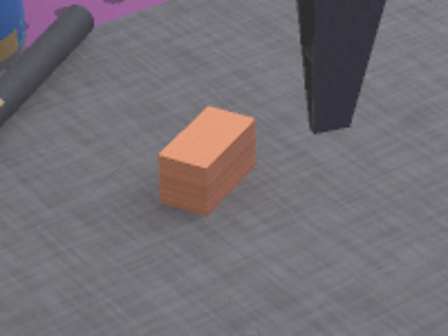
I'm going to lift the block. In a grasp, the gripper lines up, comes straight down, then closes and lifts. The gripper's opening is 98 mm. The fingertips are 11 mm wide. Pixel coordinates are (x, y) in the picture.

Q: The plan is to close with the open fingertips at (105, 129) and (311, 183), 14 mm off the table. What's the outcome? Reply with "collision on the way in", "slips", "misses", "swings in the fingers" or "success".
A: success
